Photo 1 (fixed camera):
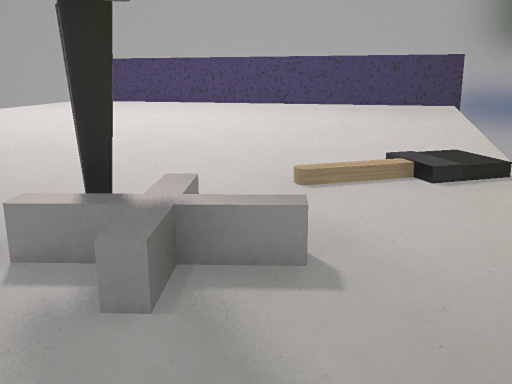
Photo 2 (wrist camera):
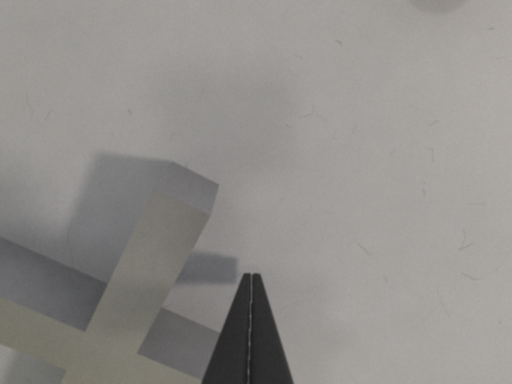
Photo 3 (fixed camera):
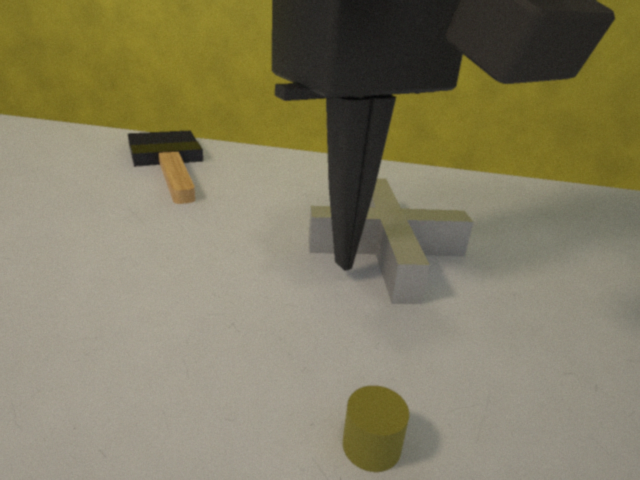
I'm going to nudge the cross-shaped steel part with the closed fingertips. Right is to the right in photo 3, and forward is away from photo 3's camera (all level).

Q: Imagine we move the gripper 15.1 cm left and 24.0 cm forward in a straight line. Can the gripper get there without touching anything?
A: No
